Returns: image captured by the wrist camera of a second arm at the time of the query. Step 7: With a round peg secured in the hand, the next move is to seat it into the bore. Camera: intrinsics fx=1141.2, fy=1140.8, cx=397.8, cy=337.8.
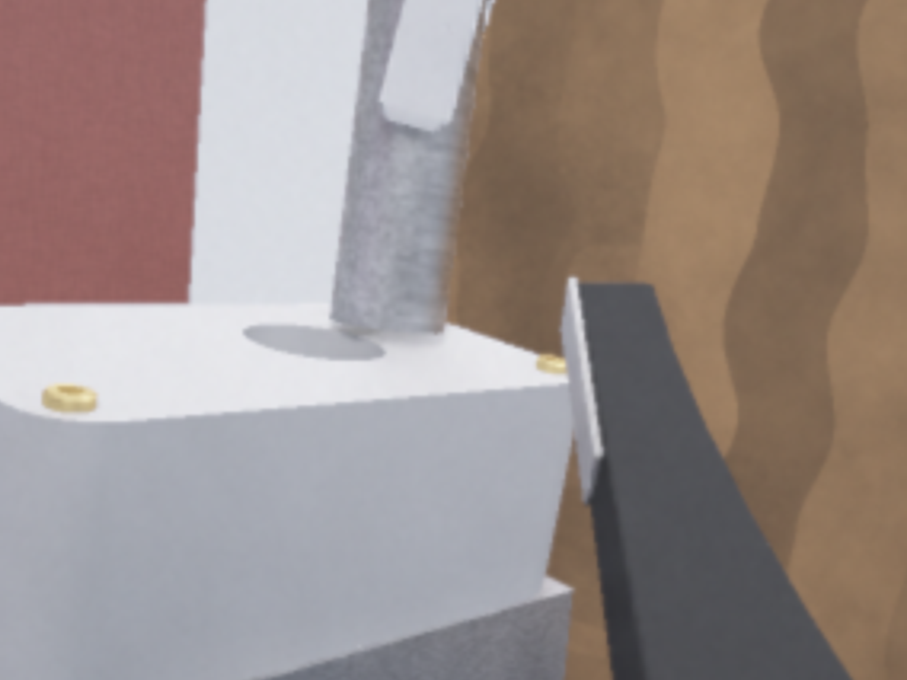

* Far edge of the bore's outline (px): [318, 327]
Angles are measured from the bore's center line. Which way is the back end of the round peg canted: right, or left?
It's canted left.
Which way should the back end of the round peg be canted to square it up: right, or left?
It should be canted right.
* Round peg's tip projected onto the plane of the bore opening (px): [385, 334]
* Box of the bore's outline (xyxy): [242, 323, 385, 361]
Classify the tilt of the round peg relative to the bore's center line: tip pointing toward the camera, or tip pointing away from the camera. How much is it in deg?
Toward, 7°
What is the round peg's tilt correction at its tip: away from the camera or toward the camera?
The tip needs 7° away from the camera.
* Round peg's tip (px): [386, 325]
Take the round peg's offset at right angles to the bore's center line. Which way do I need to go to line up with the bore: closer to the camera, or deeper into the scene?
Closer to the camera.
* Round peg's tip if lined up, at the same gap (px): [315, 332]
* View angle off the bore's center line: 78°
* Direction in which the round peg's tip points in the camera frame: [-0.12, 0.99, 0.08]
